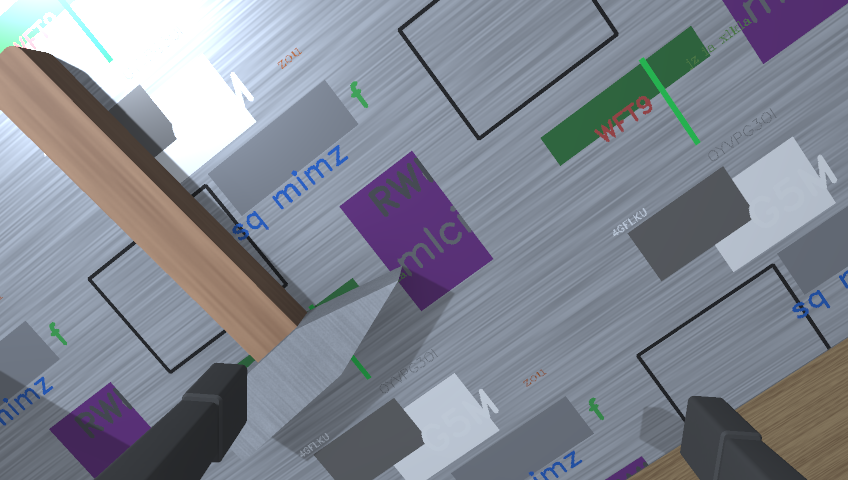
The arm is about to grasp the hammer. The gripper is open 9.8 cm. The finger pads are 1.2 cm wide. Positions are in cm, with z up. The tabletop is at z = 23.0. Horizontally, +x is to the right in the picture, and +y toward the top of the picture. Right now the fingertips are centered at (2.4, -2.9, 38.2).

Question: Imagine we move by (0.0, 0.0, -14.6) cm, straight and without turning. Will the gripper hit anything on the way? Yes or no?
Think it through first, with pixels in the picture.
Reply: Path of the gripper's tip: (464, 409) to (451, 265)
Height above the table: 15.2 cm to 0.6 cm
Nothing is in the way.
Answer: No
